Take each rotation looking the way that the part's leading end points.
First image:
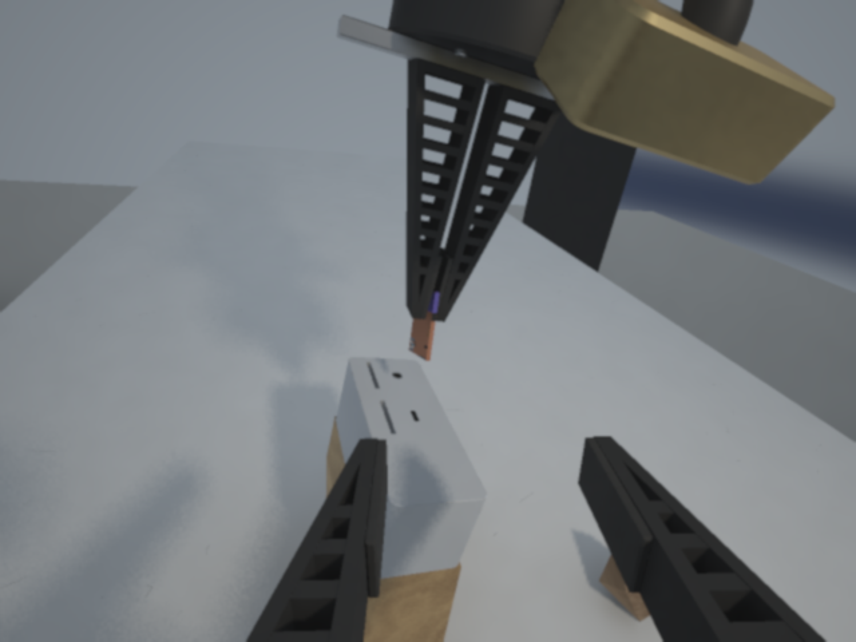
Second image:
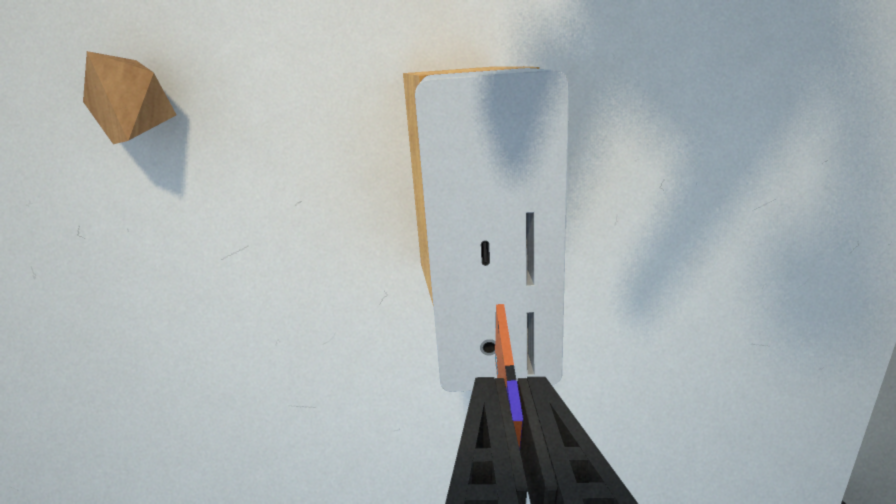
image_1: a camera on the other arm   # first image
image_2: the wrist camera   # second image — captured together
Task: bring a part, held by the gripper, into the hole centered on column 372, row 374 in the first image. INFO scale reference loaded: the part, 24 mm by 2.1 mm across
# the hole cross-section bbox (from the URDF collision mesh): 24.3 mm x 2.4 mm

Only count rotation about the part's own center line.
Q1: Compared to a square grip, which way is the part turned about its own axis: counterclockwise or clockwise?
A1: counterclockwise
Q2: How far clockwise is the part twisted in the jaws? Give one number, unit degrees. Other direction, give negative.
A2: -4
